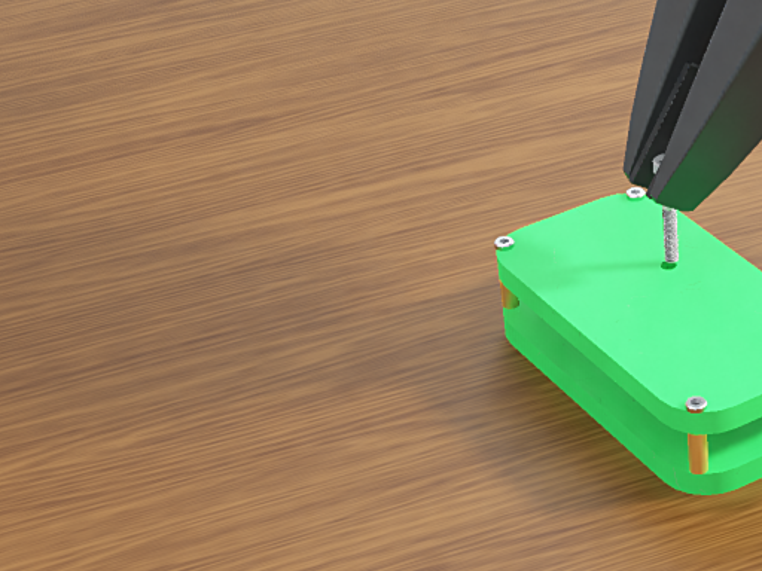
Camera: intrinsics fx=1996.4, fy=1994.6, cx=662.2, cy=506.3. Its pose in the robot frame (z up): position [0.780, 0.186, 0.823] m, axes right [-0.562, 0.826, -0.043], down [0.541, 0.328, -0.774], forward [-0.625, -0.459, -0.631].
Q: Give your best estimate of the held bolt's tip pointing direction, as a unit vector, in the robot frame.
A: [0.00, 0.00, -1.00]

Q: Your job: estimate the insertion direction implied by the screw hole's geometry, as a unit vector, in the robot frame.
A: [0.00, 0.00, -1.00]

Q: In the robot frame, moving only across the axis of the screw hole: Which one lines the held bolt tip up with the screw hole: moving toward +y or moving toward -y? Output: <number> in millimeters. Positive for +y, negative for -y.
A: 0
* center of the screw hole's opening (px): [668, 265]
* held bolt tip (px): [671, 259]
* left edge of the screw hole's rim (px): [660, 265]
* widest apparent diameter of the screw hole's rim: 15 px
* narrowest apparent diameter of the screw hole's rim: 8 px
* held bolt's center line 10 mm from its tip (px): [670, 228]
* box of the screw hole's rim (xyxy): [660, 261, 676, 269]
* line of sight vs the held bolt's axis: 57.9°
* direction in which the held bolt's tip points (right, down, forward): [0.04, 0.77, 0.63]
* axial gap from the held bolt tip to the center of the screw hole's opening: 1 mm
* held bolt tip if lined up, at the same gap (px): [668, 260]
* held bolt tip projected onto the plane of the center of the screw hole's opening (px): [671, 263]
